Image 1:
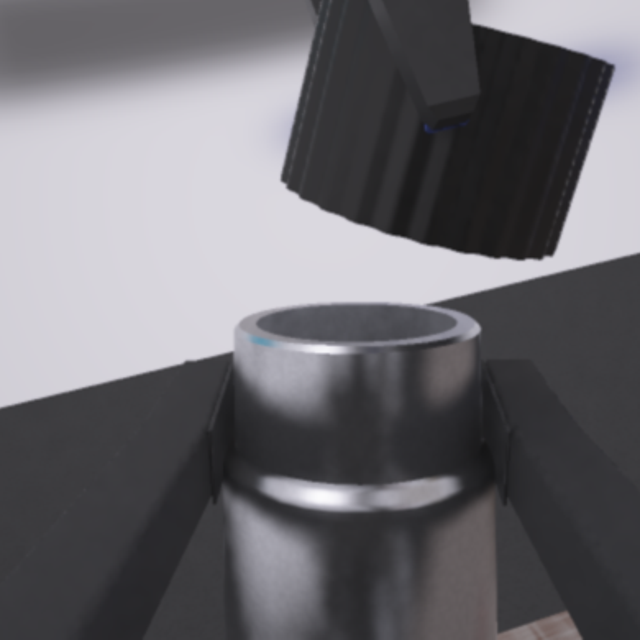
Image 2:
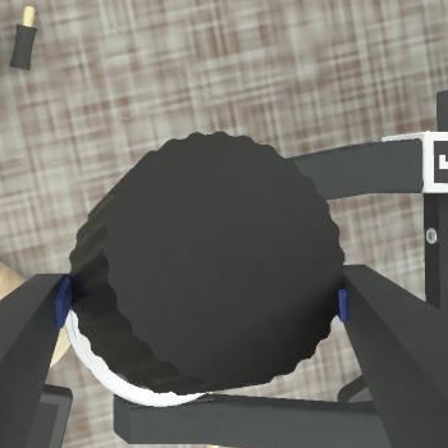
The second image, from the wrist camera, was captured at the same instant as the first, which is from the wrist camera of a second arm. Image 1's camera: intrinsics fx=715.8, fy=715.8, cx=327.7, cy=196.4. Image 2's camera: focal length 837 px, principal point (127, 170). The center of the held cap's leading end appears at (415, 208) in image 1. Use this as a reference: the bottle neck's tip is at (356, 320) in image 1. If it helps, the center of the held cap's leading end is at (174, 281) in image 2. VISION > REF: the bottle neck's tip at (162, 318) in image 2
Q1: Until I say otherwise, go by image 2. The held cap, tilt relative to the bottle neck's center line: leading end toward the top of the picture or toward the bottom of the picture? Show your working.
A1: Leading end at (174, 281)
30 mm back along its center line: (229, 253)
If it were straight, that would be at (201, 297)
The difference has a component of 42.5 px toward the top of the picture
At about 5.55 px/mm, that's 42.5 / 5.55 = 7.7 mm
Its rear end leans asin(7.7 / 30) = 15° that way, so its leading end points toward the bottom of the picture
Answer: Down
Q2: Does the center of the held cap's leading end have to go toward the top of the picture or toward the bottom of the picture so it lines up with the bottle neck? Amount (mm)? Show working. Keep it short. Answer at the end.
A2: Leading end at (174, 281), bottle neck at (162, 318)
Gap along the axis ≈ 19.0 mm
Pushed straight on, it lands at (162, 274)
Its miss has a component of 44.0 px toward the top of the picture
Scale that way ≈ 4.24 px/mm
Offset = 44.0 / 4.24 = 10.4 mm
Answer: 10.4 mm down
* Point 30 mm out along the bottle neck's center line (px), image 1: (354, 144)
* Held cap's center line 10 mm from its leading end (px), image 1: (431, 152)
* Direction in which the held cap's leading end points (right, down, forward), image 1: [-0.24, 0.95, 0.21]
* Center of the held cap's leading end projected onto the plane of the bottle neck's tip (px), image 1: (417, 320)
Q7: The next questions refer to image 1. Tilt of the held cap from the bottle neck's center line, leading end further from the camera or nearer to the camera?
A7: Further
